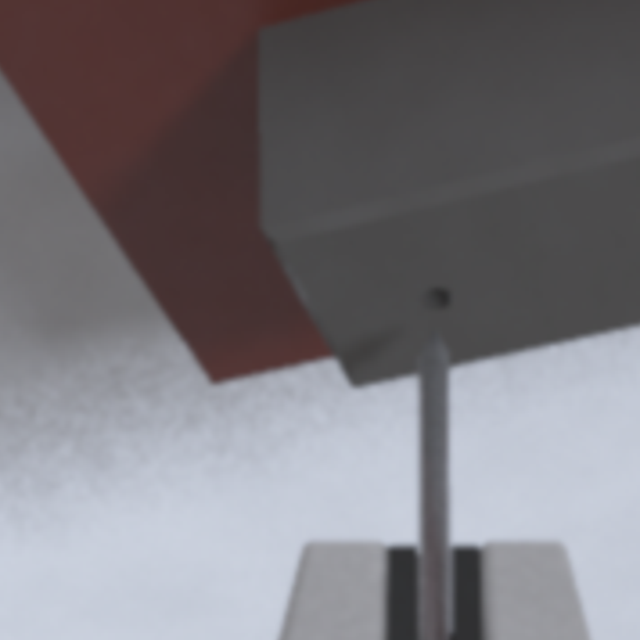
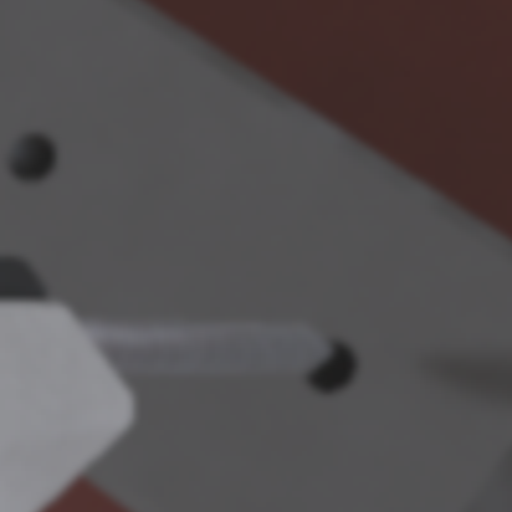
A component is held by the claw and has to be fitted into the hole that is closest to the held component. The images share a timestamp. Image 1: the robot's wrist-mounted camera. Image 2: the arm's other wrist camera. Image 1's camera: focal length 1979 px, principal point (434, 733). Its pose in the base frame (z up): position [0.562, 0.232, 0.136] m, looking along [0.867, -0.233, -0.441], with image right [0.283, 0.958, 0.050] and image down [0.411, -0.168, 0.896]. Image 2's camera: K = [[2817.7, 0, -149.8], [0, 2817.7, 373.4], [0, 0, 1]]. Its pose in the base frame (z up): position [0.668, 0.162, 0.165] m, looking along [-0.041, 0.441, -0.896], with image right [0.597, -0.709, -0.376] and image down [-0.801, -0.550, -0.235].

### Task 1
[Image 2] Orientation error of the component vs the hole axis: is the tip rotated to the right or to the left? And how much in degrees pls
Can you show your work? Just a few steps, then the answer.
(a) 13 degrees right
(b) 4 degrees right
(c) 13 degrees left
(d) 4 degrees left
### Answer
Tip at (330, 350)
10 mm back along its center line: (227, 348)
If it were straight, that would be at (276, 291)
The difference has a component of 54.1 px to the left
At about 23.69 px/mm, that's 54.1 / 23.69 = 2.3 mm
Its rear end leans asin(2.3 / 10) = 13° that way, so its tip points to the right
So: a

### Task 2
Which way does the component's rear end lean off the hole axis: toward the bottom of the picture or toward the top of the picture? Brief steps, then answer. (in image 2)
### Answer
Tip at (330, 350)
10 mm back along its center line: (227, 348)
If it were straight, that would be at (276, 291)
The difference has a component of 48.3 px toward the bottom of the picture
At about 23.2 px/mm, that's 48.3 / 23.2 = 2.1 mm
Its rear end leans asin(2.1 / 10) = 12° that way, so its tip points toward the top of the picture
So: Down

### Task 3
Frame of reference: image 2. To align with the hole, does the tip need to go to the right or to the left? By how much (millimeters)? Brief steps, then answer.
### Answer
Tip at (330, 350), hole at (329, 366)
Gap along the axis ≈ 2.5 mm
Pushed straight in, it lands at (342, 363)
Its miss has a component of 12.9 px to the right
Scale that way ≈ 21.89 px/mm
Offset = 12.9 / 21.89 = 0.6 mm
So: Left, 0.6 mm
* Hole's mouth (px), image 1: (436, 299)
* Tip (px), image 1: (434, 331)
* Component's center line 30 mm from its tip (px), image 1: (434, 604)
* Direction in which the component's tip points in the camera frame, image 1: [0.00, -0.72, 0.69]
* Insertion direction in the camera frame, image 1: [-0.05, -0.90, 0.44]
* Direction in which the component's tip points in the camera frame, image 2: [0.57, 0.00, 0.82]
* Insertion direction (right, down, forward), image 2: [0.38, 0.23, 0.90]
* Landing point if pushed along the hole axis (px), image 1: (432, 303)

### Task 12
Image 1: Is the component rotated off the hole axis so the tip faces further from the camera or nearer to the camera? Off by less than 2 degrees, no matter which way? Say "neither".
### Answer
Further
